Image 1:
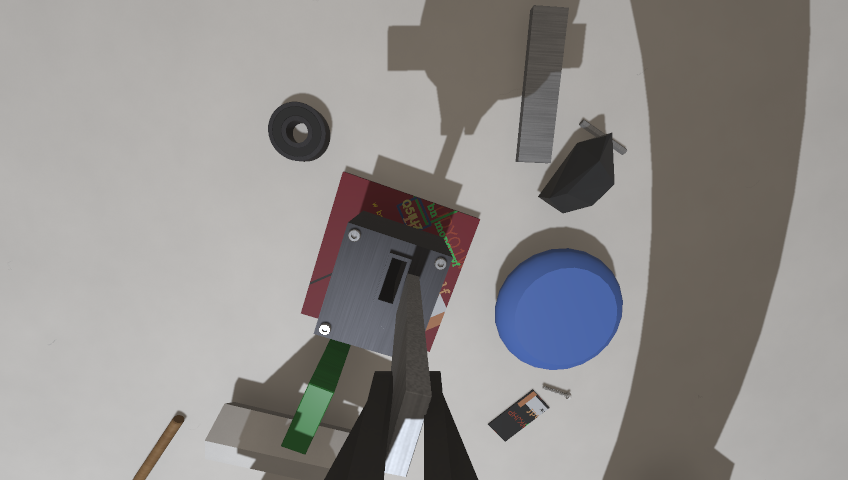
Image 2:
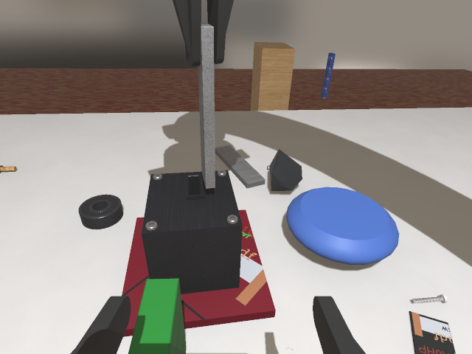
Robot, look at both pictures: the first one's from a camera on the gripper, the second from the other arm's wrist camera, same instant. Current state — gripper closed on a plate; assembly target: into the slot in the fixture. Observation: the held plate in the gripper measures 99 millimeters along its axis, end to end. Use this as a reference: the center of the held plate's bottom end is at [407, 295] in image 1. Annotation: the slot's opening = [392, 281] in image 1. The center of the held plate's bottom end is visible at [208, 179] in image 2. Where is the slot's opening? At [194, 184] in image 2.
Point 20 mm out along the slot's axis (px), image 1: [390, 294]
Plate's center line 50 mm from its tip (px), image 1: [407, 339]
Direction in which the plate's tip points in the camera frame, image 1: [-0.04, -0.18, 0.98]
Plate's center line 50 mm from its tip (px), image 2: [206, 111]
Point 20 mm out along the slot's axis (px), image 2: [193, 160]
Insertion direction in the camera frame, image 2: [-0.03, 0.85, 0.52]
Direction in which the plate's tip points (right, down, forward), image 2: [-0.03, 0.86, 0.51]
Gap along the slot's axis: 5.6 mm
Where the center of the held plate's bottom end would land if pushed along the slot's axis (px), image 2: [208, 186]
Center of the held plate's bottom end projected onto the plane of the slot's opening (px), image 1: [407, 291]

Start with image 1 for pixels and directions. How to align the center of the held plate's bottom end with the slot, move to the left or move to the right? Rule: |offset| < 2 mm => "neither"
Left

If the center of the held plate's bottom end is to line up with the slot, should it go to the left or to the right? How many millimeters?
Left, 9.0 mm

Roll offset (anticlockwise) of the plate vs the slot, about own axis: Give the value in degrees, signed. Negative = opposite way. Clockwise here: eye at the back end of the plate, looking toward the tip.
3

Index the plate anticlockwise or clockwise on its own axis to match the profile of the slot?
Clockwise

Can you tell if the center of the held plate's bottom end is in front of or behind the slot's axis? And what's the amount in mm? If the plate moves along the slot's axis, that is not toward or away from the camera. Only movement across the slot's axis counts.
Behind, 5.3 mm

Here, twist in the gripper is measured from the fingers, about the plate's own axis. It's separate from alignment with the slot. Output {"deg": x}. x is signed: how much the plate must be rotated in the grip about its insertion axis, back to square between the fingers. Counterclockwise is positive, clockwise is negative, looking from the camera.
{"deg": 16}

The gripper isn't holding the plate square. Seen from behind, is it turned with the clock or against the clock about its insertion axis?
It's turned with the clock.

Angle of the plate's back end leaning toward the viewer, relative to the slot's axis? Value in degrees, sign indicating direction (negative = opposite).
1
